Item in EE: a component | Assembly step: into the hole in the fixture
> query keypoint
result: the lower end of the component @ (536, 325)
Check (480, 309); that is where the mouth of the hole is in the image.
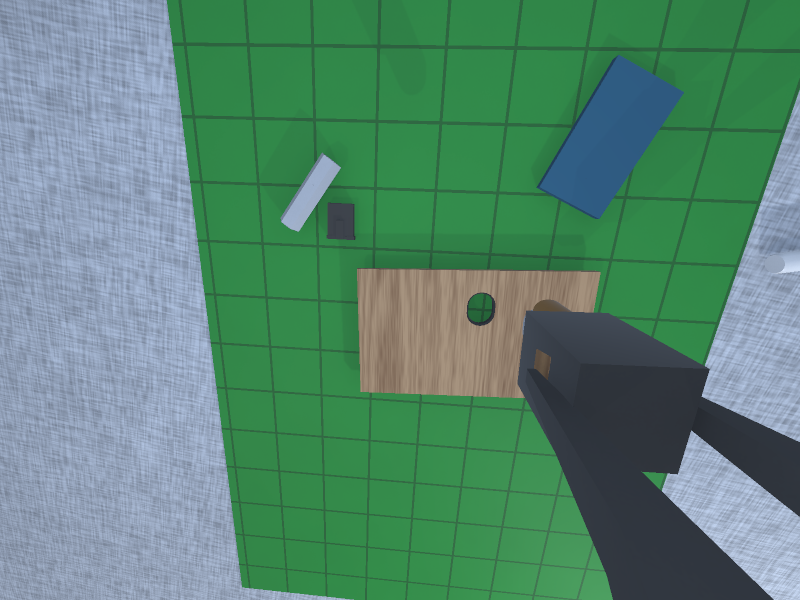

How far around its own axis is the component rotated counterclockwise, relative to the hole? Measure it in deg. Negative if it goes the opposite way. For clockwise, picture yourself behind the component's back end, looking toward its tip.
0
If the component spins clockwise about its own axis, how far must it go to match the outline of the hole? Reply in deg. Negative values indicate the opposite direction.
0
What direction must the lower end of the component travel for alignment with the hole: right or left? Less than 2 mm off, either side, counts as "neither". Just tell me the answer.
left
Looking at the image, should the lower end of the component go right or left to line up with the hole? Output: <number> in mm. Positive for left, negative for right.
15.9
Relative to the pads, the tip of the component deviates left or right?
right
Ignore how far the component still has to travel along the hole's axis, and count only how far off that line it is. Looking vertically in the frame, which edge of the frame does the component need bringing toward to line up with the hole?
The bottom edge
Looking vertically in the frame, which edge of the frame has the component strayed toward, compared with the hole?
The top edge
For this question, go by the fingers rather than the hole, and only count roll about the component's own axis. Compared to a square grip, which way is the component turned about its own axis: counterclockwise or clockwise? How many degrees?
0°
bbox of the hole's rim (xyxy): [468, 294, 493, 324]
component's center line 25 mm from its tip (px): (559, 348)
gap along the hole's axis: 41.2 mm
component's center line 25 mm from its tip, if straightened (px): (561, 348)
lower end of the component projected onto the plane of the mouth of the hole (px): (509, 300)
